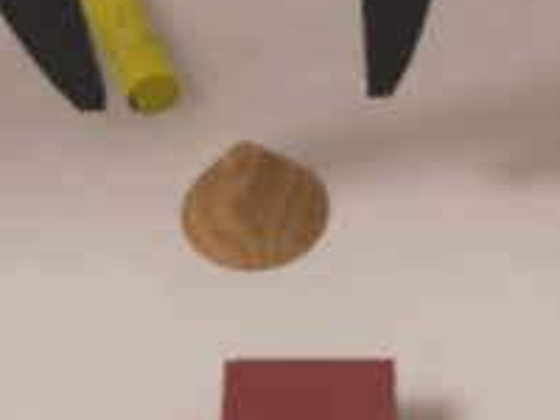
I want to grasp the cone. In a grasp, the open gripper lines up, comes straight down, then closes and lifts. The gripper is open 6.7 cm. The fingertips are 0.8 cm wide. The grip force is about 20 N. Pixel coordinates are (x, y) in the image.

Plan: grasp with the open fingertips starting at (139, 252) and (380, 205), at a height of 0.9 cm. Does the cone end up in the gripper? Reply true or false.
false
